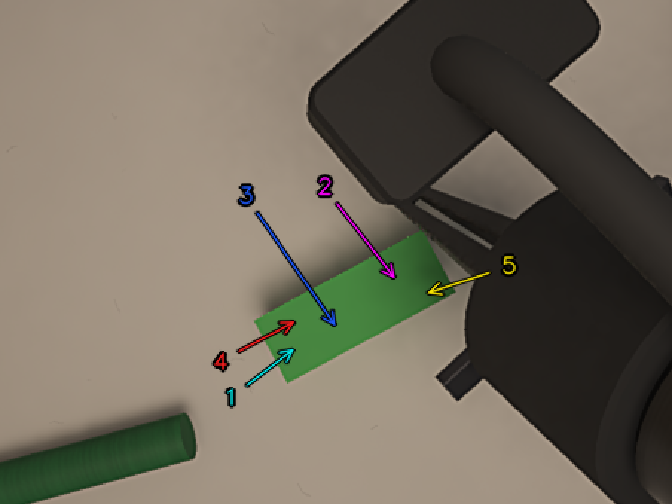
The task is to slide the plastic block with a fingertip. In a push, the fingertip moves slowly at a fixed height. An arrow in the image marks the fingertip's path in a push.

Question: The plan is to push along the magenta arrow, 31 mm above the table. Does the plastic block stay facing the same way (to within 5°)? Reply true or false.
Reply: false
